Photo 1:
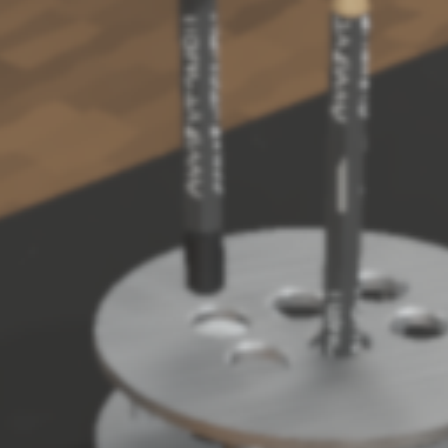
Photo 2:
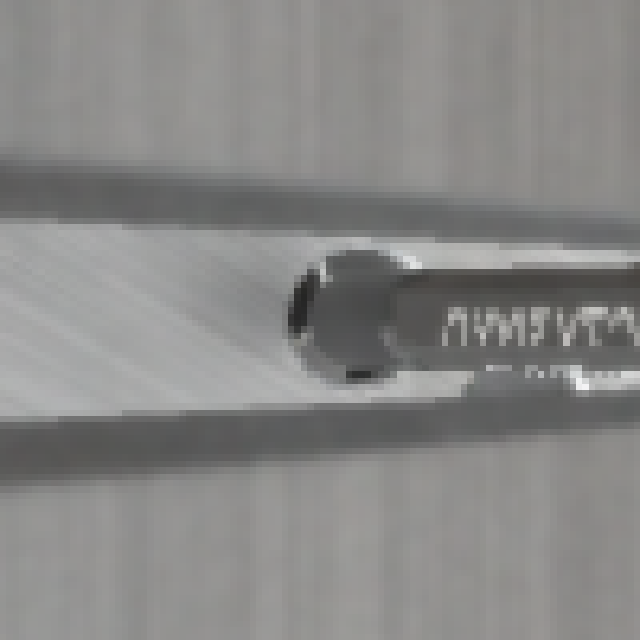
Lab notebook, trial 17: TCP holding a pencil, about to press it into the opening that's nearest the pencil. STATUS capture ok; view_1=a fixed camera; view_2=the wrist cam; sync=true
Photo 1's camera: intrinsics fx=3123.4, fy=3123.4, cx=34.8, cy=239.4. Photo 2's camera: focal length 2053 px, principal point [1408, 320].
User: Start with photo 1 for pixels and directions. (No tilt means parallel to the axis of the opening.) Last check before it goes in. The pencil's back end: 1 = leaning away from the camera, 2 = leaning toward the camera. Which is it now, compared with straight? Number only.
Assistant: 1
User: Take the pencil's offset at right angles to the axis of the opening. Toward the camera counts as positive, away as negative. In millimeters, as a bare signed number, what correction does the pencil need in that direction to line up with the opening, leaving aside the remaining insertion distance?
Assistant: -3
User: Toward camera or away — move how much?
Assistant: 3 mm away from the camera.
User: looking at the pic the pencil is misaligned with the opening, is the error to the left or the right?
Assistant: to the left
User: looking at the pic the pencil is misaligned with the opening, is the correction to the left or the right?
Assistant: to the right
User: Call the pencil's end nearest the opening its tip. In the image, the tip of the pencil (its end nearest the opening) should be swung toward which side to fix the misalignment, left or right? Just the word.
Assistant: left
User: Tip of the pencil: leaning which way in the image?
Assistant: Right
